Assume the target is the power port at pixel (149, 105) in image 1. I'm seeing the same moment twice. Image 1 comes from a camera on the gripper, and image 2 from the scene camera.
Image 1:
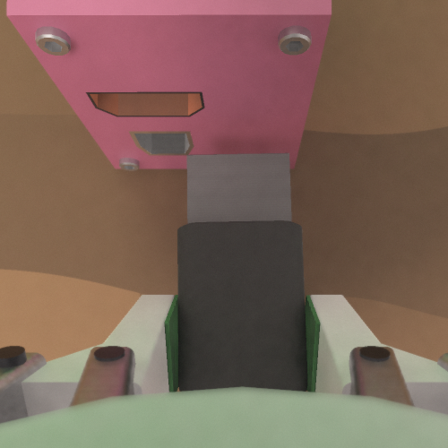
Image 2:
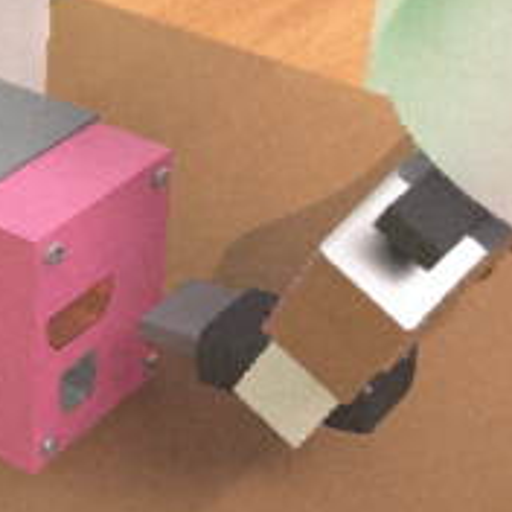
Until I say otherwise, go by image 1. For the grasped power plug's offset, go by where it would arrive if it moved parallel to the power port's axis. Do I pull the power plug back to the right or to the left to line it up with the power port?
left
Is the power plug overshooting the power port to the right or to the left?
right
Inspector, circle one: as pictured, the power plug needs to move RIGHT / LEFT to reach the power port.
Left
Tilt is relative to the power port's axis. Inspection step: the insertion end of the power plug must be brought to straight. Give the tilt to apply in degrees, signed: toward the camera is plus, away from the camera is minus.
5°
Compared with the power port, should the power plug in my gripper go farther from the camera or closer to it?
It should go closer to the camera.
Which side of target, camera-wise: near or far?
Far.
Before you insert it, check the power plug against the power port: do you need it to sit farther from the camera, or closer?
Closer
